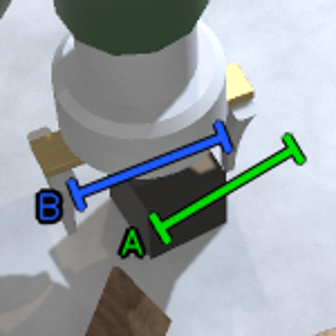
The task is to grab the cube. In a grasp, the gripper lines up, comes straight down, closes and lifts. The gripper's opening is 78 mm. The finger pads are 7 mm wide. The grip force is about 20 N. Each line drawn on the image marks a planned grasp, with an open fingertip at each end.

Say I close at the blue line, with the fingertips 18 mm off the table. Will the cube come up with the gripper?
Yes
